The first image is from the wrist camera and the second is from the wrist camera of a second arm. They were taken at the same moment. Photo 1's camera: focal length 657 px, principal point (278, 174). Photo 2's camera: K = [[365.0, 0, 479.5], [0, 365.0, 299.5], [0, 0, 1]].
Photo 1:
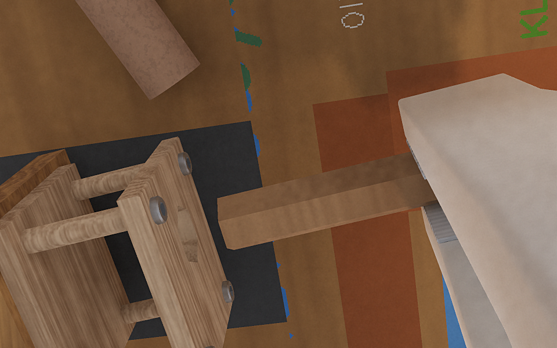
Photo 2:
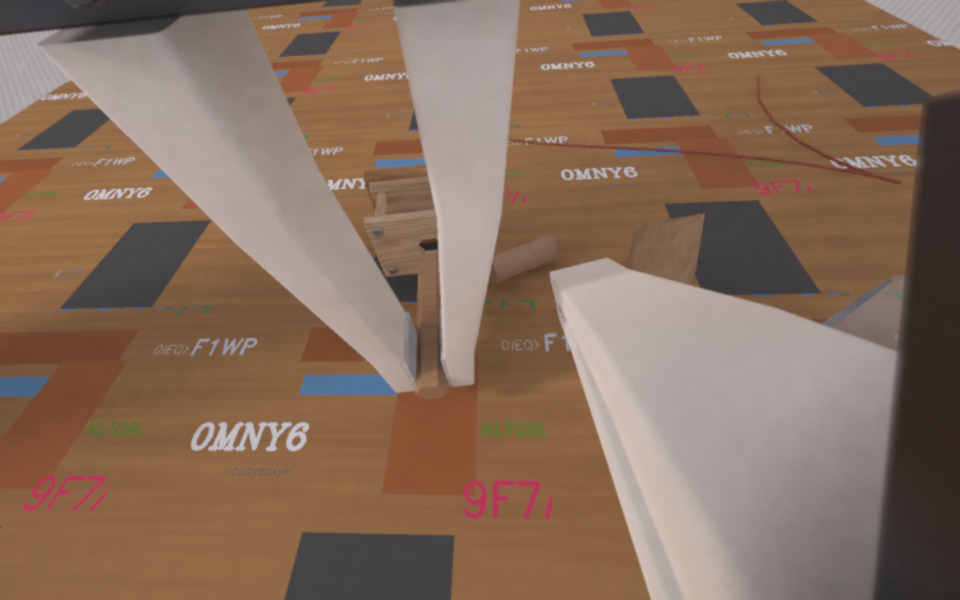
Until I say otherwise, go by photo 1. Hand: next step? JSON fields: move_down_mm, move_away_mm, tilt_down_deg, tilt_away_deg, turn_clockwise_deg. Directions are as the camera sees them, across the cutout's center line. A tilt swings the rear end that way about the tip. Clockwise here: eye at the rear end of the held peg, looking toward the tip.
{"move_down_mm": 0.3, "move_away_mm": 0.1, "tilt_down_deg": 0, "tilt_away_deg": 0, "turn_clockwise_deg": 0}
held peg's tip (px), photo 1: (225, 224)
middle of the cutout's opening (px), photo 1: (188, 234)
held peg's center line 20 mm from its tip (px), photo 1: (313, 203)
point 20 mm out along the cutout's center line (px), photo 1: (274, 214)
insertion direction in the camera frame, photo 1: [-0.96, 0.23, 0.13]
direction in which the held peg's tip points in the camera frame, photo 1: [-0.96, 0.23, 0.13]
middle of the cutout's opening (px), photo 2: (430, 247)
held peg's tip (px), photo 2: (431, 260)
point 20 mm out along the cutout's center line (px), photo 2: (430, 277)
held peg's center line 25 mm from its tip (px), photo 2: (431, 300)
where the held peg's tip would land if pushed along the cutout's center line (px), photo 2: (430, 247)
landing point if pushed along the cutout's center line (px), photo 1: (187, 233)
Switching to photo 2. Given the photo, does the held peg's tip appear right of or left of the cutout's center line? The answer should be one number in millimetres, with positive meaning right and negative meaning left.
0.3
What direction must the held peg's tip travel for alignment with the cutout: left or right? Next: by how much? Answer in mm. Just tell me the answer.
0.3 mm left
